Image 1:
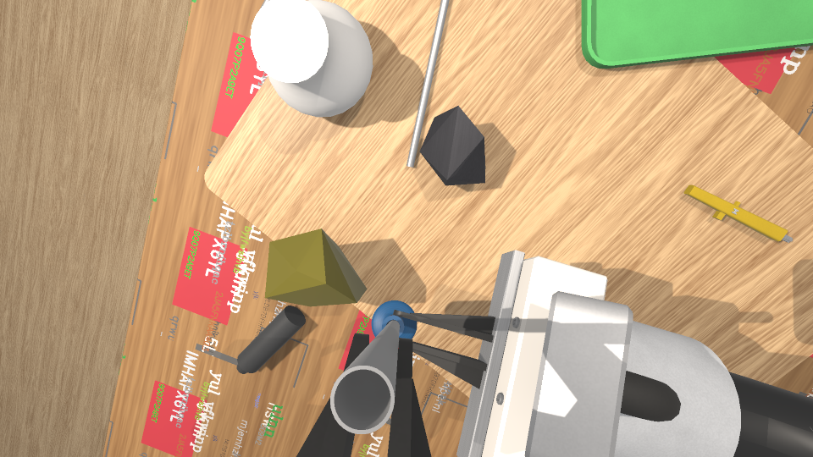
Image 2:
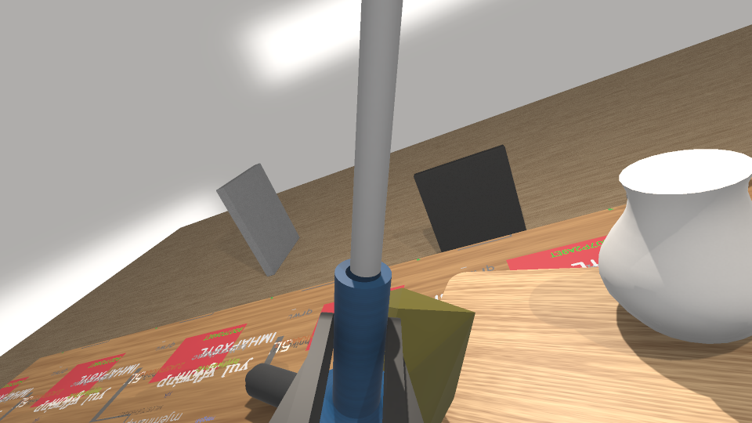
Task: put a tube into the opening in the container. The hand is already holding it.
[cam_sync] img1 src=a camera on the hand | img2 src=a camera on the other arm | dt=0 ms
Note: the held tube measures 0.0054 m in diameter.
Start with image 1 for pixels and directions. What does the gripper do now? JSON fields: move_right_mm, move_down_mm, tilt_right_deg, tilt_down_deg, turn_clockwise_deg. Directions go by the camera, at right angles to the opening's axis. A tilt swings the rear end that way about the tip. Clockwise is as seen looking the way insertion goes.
{"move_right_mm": -0.3, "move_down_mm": 0.2, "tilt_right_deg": 0, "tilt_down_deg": 0, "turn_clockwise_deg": 0}
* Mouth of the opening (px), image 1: (393, 326)
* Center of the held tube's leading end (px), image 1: (393, 326)
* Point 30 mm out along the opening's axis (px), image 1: (391, 330)
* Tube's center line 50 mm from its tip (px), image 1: (390, 333)
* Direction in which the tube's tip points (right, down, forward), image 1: [-0.01, 0.21, 0.98]
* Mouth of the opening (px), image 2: (363, 272)
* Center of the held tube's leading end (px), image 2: (365, 268)
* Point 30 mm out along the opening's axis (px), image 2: (373, 95)
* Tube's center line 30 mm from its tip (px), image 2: (376, 89)
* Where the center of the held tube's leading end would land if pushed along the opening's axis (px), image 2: (365, 272)
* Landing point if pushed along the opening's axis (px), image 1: (393, 326)
